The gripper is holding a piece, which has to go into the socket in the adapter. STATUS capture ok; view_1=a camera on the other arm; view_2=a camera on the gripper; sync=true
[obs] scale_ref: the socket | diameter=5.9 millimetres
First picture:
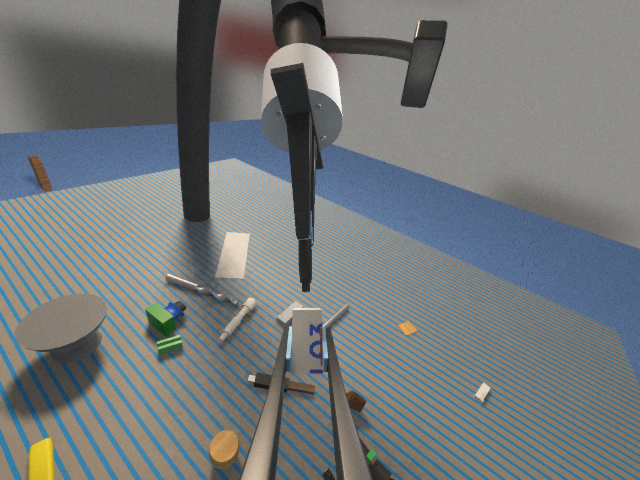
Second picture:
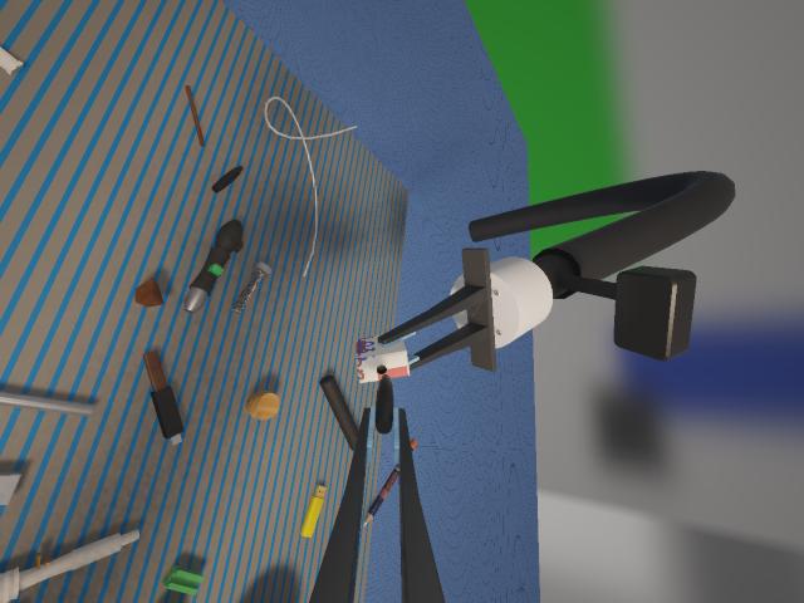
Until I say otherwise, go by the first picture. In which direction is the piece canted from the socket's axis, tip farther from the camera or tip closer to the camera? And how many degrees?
5° closer

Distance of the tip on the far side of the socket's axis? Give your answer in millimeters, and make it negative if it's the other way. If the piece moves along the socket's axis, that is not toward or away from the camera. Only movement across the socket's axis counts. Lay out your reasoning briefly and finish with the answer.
The first picture: tip at (306, 291), socket at (305, 310)
The second picture: tip at (385, 377), socket at (381, 369)
Let g be the gap along the axis, d the offset away from the first picture's camera, and s the offset to the right in the first picture
s ≈ 0.2 mm
In the first picture it looks 11.5 mm out along the axis: 1.0 g - 0.07 d = 11.5
In the second picture it looks 1.8 mm across the axis (right is positive): -1.0 d - 0.06 s = 1.8
Solving: g = 11.4 mm, d = -1.8 mm
Final answer: -1.8

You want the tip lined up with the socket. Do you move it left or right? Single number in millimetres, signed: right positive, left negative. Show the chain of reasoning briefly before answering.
Tip at (306, 291), socket at (305, 310)
Gap along the axis ≈ 11.4 mm
Pushed straight in, it lands at (305, 309)
Its miss has a component of 0.3 px right
Scale that way ≈ 1.59 px/mm
Offset = 0.3 / 1.59 = 0.2 mm
Final answer: -0.2
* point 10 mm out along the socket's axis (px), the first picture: (305, 294)
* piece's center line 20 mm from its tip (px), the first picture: (305, 261)
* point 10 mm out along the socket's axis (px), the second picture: (382, 377)
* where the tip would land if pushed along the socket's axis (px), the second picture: (384, 369)
